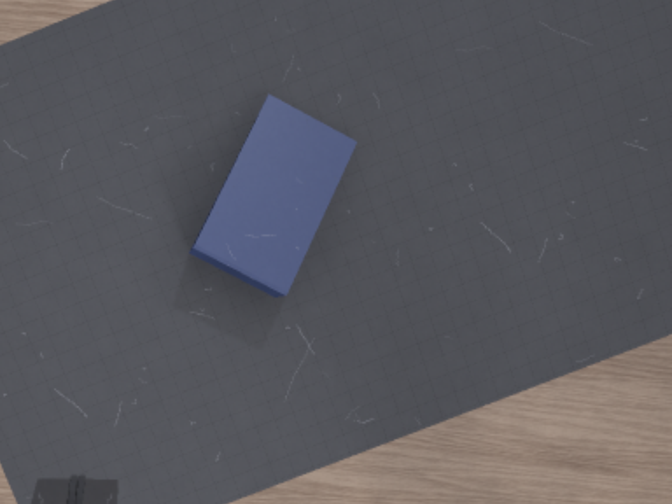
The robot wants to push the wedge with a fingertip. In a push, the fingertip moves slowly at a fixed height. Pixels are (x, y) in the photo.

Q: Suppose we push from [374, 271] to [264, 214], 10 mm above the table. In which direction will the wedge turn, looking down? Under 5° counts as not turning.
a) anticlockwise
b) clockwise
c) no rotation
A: c
